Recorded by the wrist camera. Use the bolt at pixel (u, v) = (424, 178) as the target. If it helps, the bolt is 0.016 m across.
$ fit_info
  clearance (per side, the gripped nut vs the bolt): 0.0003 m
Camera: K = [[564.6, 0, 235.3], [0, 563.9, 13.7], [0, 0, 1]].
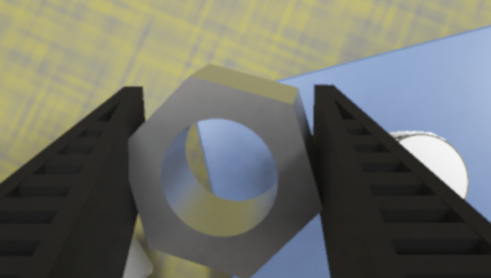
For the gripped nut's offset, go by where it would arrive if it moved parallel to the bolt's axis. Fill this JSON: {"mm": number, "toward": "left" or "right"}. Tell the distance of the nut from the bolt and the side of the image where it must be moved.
{"mm": 32.2, "toward": "right"}
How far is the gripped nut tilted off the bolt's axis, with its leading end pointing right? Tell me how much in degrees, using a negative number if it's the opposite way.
6
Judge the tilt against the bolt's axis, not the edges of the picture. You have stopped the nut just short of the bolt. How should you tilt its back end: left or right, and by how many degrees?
Right, 6°
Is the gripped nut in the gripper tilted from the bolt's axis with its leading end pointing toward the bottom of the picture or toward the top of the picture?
Up
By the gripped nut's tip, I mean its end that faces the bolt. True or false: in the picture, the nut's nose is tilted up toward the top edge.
True
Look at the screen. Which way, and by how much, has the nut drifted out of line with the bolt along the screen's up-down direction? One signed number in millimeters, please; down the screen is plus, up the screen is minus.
-4.9 mm
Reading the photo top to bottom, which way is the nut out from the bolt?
Toward the top
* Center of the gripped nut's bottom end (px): [235, 150]
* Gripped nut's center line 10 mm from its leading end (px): [223, 169]
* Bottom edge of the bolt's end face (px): [427, 222]
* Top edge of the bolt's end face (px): [421, 135]
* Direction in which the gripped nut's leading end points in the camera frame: [0.17, -0.04, 0.99]
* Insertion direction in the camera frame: [0.07, 0.20, 0.98]
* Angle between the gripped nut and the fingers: 18 deg
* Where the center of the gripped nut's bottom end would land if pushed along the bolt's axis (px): [238, 149]
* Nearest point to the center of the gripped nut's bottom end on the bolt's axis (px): [439, 183]
